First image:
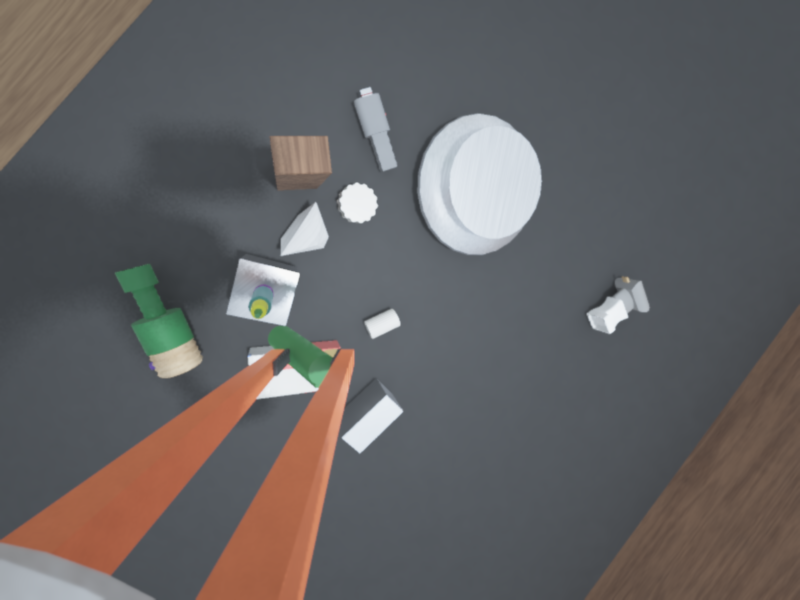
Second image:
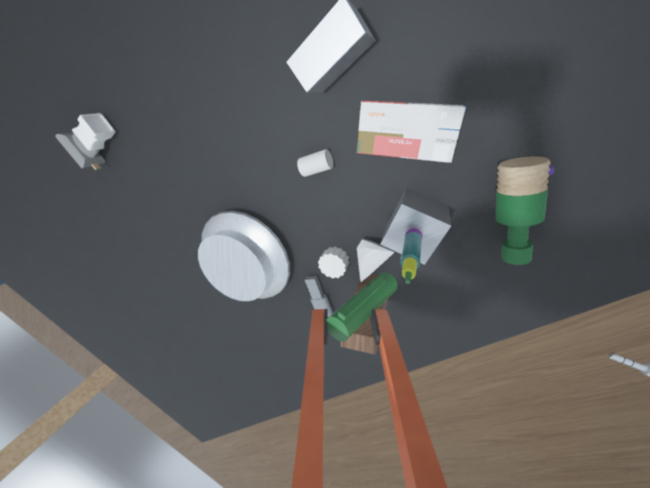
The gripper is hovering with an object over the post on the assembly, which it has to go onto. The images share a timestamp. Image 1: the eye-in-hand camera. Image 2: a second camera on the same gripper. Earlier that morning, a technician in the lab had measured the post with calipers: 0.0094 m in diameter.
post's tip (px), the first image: (257, 316)
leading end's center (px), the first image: (280, 336)
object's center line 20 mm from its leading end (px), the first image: (295, 348)
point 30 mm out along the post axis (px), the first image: (252, 332)
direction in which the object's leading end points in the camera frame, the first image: [-0.64, -0.20, 0.74]
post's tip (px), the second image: (407, 282)
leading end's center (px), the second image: (387, 282)
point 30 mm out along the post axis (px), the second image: (403, 314)
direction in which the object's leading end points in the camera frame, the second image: [0.64, -0.35, 0.68]
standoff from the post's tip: 15.8 mm
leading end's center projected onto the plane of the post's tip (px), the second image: (390, 267)
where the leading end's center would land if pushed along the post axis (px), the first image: (280, 328)
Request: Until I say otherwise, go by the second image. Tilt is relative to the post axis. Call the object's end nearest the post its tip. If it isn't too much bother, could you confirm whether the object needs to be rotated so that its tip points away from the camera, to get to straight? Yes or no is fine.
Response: No
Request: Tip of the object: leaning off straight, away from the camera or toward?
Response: Away
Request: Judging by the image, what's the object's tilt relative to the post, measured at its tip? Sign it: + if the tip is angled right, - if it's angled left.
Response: 20.7°
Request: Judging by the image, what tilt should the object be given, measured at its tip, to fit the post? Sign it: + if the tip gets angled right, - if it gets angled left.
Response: -20.7°
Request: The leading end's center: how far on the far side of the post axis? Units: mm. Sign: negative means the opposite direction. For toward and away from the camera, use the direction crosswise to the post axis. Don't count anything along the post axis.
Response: -8.3
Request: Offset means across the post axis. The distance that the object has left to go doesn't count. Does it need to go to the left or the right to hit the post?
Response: right
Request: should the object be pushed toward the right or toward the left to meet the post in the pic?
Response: toward the right
